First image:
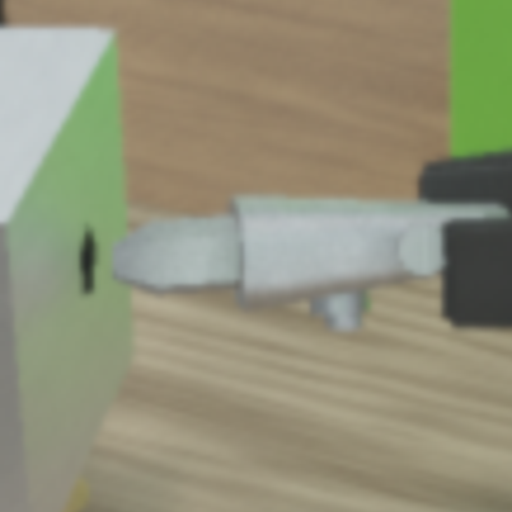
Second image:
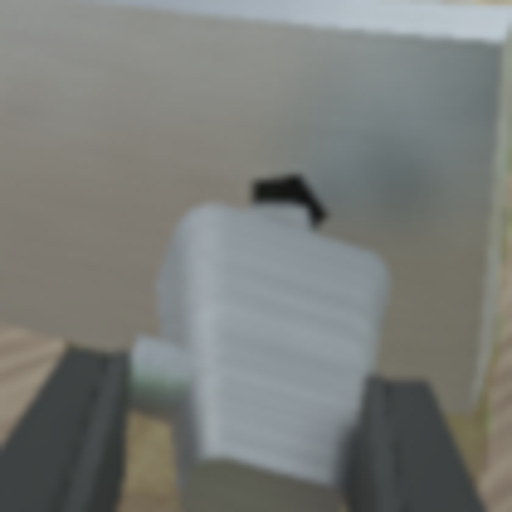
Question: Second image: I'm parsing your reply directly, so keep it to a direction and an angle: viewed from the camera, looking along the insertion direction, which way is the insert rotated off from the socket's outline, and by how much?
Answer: clockwise 17.9°

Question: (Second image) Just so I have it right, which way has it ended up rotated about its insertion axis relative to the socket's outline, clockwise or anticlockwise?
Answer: Clockwise

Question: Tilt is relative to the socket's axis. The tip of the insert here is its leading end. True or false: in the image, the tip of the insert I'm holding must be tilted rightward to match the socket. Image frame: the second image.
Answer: True
